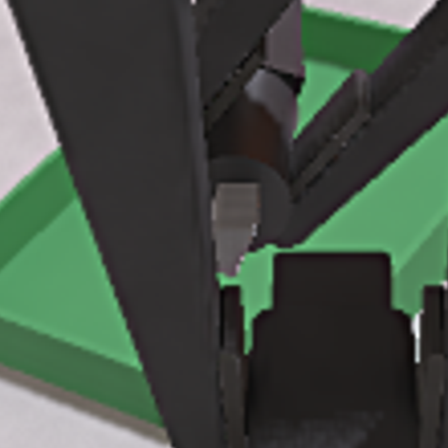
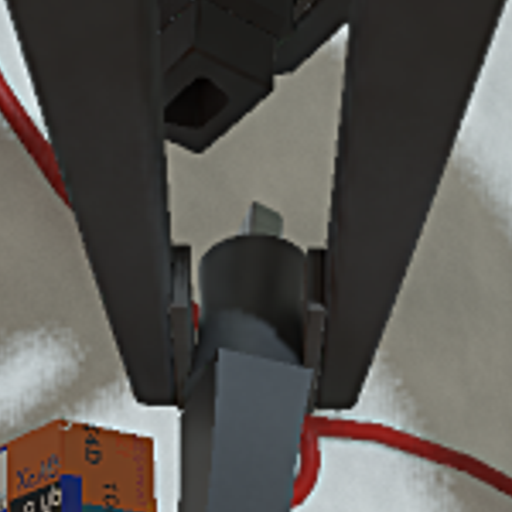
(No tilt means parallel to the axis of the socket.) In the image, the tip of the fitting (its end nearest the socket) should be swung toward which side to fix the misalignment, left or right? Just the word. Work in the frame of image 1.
right

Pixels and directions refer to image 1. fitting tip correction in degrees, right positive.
2

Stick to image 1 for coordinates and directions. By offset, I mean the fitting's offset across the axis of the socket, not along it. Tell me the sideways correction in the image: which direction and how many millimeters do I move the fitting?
Right, 9 mm

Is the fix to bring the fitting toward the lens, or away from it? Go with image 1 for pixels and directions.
Toward the lens, 2 mm.

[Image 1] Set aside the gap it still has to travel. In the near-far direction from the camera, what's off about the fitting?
It's too far from the camera.

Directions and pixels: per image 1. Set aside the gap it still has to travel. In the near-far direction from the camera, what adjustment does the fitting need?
Move it nearer the camera.
